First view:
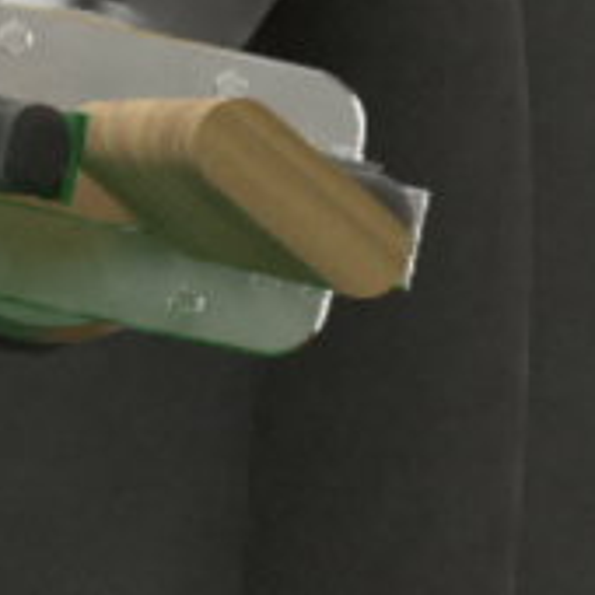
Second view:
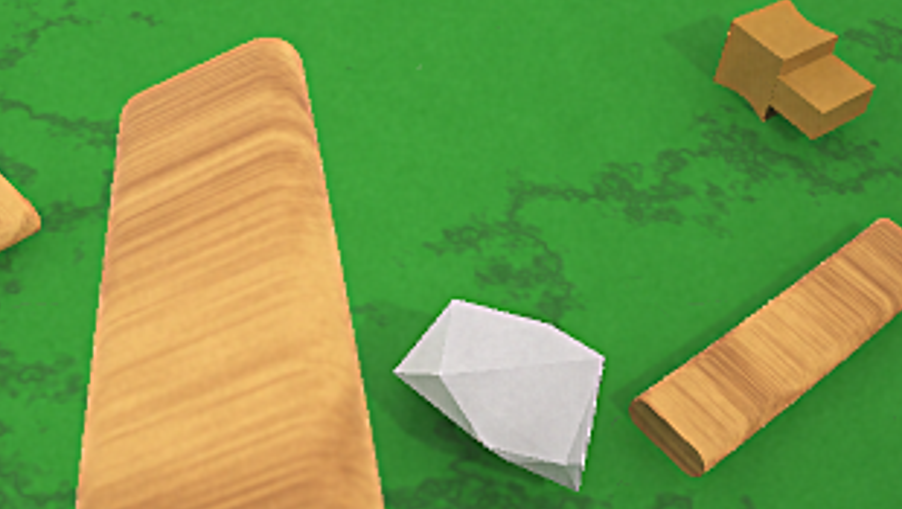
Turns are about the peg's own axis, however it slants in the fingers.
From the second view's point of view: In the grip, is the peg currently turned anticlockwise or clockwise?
Anticlockwise
